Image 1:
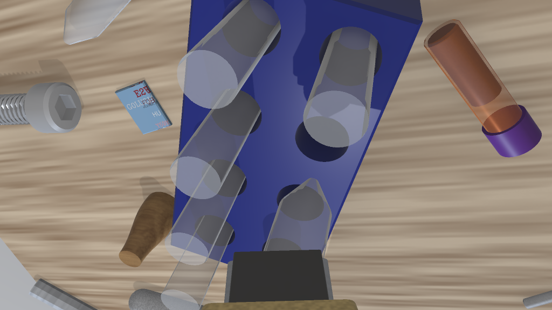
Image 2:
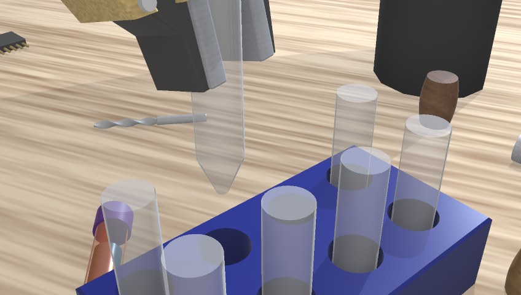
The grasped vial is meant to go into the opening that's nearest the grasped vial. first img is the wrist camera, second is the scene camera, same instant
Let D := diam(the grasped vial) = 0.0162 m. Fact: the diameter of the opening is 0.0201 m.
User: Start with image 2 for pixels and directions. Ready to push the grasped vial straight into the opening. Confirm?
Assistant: Yes. It's lined up and straight, so slide it straight in.
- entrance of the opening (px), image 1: [321, 139]
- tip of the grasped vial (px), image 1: [312, 182]
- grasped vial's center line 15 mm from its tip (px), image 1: [304, 213]
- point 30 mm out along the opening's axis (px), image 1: [308, 191]
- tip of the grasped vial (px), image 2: [222, 191]
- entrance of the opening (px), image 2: [224, 246]
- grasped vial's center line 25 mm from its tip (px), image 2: [219, 128]
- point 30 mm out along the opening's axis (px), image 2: [220, 179]
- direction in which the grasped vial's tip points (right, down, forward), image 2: [0.01, 0.84, 0.54]
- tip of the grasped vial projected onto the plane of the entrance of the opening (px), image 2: [225, 243]
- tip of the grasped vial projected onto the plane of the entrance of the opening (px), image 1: [323, 142]
